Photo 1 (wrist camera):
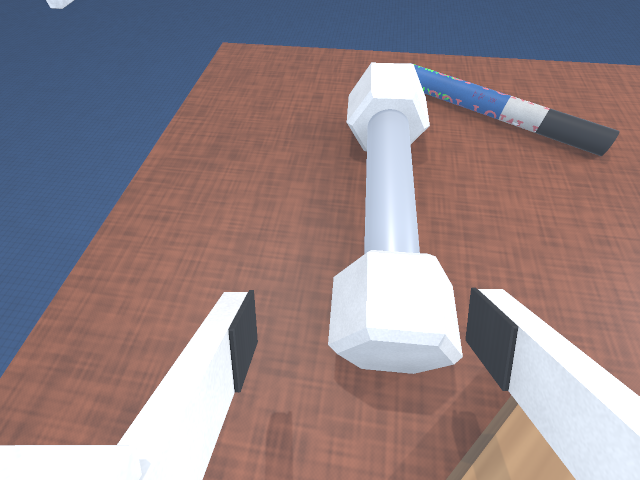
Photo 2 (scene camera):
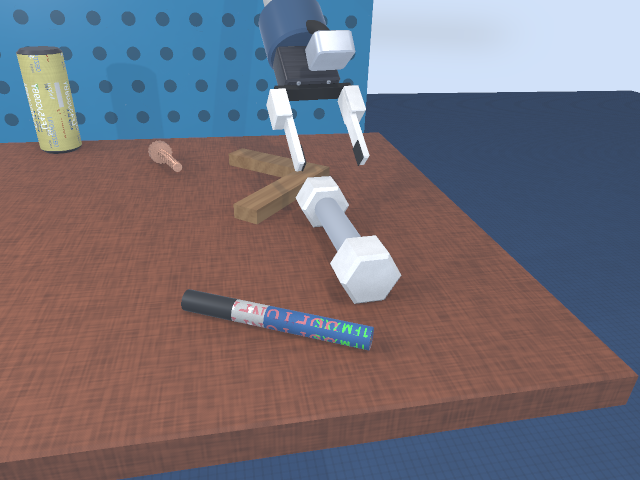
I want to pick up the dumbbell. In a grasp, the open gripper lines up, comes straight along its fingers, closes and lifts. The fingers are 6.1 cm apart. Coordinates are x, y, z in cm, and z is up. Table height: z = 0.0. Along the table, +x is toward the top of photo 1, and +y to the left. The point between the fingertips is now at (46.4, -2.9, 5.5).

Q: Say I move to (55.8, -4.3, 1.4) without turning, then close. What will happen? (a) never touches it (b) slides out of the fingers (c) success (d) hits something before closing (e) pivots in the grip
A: c

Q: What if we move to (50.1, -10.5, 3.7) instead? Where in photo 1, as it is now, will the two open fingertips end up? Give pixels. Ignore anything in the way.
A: (467, 243) and (625, 241)

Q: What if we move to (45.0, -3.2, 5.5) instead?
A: (261, 368) and (493, 366)

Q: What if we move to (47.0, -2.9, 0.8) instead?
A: (277, 345) and (425, 344)

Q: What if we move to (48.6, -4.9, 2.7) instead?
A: (326, 289) and (481, 287)

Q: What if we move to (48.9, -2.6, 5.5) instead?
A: (256, 244) and (440, 242)

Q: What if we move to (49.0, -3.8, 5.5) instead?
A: (291, 242) and (475, 239)

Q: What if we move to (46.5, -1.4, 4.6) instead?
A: (215, 324) and (410, 322)

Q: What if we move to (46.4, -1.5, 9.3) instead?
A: (153, 244) and (462, 240)
